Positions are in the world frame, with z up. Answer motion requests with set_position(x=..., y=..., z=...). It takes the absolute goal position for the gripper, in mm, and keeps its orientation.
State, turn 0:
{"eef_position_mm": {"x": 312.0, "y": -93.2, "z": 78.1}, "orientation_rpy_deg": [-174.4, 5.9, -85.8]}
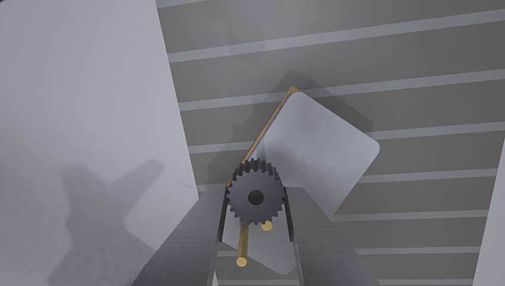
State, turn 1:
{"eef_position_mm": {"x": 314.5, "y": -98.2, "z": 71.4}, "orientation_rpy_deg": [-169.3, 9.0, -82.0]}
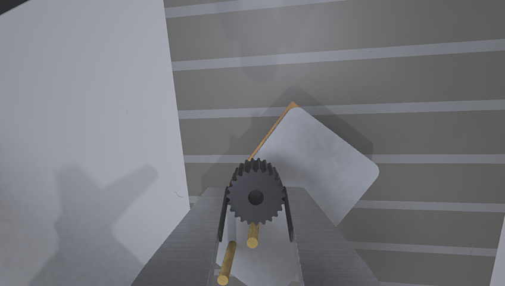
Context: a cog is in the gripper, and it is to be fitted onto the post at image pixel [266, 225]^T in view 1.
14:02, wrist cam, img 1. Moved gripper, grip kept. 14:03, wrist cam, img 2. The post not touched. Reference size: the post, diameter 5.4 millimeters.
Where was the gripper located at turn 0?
{"x": 312.0, "y": -93.2, "z": 78.1}
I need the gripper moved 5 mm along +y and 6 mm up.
set_position(x=314.5, y=-93.2, z=77.4)
